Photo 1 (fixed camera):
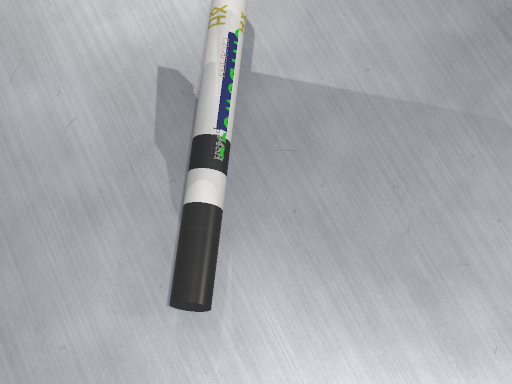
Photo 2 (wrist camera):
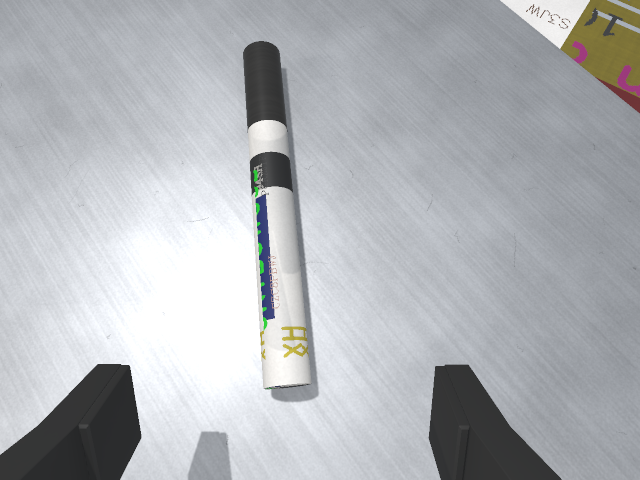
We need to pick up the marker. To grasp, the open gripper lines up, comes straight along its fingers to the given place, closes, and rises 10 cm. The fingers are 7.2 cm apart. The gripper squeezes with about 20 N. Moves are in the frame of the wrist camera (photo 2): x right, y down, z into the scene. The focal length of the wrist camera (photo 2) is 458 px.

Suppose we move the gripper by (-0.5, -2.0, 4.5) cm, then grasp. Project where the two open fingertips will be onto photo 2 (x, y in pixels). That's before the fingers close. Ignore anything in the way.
(175, 298) and (385, 298)

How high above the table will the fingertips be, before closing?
1.4 cm

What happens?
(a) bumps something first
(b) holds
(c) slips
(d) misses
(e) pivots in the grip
b

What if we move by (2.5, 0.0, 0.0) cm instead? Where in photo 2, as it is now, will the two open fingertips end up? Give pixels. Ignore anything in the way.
(237, 401) and (532, 402)

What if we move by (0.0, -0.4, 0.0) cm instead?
(136, 386) and (431, 387)

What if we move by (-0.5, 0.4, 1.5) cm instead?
(140, 395) and (399, 395)

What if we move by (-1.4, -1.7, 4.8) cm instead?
(151, 305) and (356, 305)
